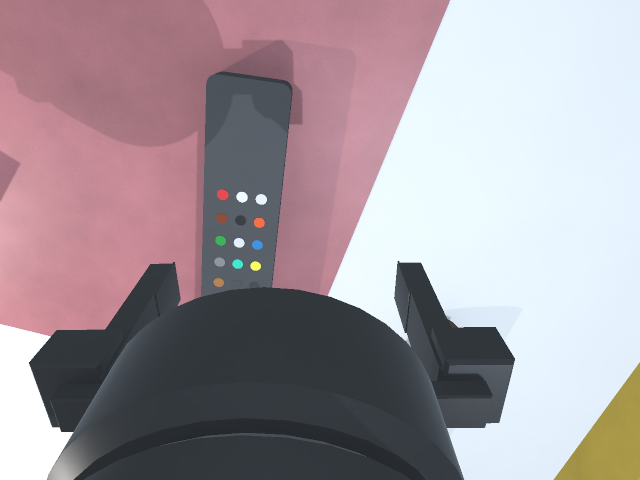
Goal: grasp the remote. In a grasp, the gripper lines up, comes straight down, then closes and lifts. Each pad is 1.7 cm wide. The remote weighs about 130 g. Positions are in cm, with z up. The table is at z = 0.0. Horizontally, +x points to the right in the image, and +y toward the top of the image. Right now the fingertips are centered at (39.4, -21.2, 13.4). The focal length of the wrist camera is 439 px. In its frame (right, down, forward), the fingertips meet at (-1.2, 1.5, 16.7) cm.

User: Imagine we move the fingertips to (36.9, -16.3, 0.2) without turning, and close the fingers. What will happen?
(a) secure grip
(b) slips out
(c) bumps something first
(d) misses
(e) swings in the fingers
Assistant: a

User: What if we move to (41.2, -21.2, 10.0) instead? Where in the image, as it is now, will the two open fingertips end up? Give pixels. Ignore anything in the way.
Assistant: (239, 241) and (422, 241)

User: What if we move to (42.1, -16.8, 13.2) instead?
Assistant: (242, 167) and (483, 167)
